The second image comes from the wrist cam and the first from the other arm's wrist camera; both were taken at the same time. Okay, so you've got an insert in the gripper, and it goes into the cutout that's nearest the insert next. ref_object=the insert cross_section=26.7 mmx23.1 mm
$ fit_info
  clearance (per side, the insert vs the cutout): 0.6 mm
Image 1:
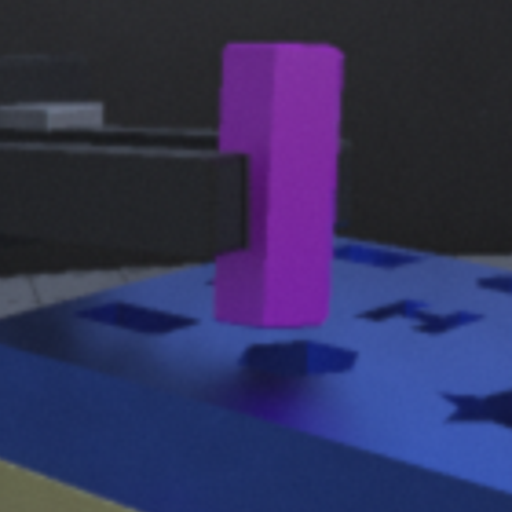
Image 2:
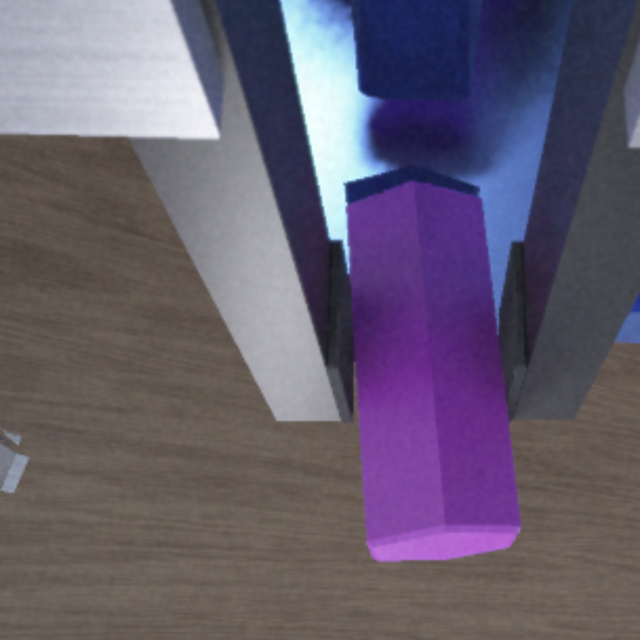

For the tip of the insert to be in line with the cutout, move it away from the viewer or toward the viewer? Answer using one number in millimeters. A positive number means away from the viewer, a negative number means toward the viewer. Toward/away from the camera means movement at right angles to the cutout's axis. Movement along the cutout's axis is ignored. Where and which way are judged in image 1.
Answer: -5.1
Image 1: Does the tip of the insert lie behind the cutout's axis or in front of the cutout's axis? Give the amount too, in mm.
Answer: behind, 5.1 mm
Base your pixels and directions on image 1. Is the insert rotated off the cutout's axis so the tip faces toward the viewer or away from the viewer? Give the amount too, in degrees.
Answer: toward, 5.9 degrees
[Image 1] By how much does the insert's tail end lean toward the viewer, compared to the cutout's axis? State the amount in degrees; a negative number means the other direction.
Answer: -5.9
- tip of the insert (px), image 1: [272, 320]
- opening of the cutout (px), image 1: [298, 357]
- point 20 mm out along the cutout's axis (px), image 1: [301, 265]
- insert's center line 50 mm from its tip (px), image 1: [282, 86]
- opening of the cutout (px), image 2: [412, 202]
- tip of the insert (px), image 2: [414, 217]
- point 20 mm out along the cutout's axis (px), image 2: [411, 303]
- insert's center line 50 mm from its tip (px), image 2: [439, 495]
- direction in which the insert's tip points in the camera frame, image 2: [-0.11, -0.93, 0.34]
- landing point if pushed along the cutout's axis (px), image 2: [414, 183]
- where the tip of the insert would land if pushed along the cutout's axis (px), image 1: [271, 350]
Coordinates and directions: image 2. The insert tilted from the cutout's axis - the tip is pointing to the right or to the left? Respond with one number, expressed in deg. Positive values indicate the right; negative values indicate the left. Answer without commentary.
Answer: -4.9
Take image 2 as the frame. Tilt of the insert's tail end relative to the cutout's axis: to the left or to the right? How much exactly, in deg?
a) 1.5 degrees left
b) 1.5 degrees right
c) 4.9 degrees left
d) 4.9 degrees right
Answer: d
